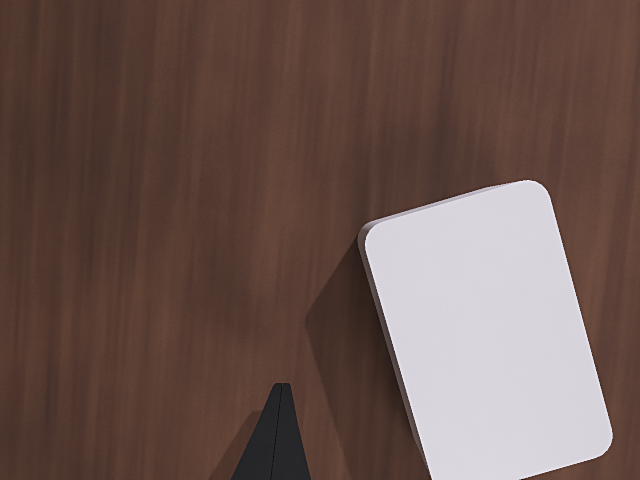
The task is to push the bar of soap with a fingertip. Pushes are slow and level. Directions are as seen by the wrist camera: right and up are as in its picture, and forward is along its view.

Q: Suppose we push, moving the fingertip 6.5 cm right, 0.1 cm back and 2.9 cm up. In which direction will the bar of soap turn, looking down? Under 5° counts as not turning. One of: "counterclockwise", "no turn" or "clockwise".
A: clockwise

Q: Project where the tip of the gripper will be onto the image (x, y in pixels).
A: (472, 304)

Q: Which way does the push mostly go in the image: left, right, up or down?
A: right

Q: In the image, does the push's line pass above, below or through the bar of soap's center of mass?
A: Above it
